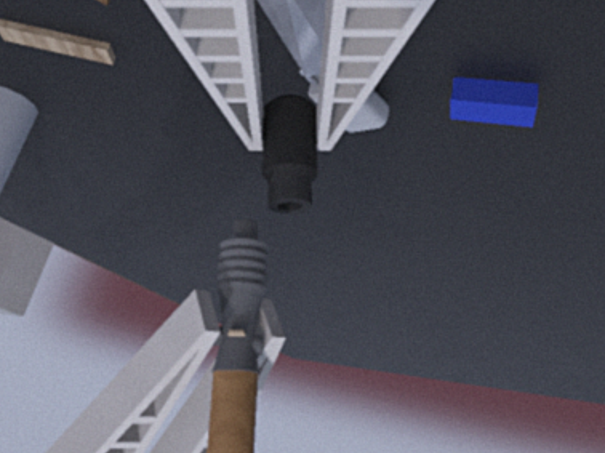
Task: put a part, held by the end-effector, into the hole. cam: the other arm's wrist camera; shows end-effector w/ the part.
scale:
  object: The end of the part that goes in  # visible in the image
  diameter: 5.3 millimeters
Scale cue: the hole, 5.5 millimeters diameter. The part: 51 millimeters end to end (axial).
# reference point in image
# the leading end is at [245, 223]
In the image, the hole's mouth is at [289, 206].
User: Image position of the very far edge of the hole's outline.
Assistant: [289, 210]
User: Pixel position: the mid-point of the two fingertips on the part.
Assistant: [240, 314]
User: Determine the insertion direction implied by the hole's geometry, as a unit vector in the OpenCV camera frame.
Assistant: [0.00, -0.90, 0.43]
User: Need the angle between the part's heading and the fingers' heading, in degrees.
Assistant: 59.2°
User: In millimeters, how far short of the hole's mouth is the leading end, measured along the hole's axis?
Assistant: 6.0 mm
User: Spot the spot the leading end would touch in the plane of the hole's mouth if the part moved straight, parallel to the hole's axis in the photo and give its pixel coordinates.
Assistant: [246, 197]
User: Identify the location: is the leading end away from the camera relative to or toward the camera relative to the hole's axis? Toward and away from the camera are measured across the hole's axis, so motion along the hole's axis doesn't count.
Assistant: toward
